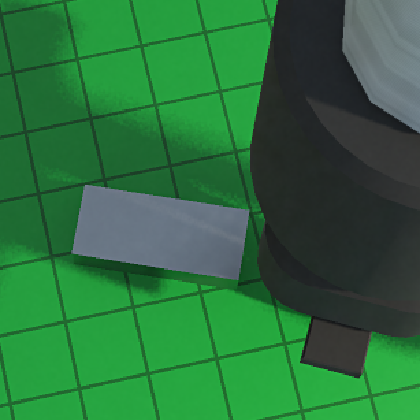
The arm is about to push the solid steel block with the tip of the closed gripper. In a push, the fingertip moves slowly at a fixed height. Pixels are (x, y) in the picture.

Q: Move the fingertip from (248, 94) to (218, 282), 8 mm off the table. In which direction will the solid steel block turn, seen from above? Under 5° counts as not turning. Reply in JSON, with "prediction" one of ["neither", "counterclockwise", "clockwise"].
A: {"prediction": "clockwise"}

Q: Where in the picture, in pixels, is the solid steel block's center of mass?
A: (160, 237)

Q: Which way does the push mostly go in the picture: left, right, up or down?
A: down
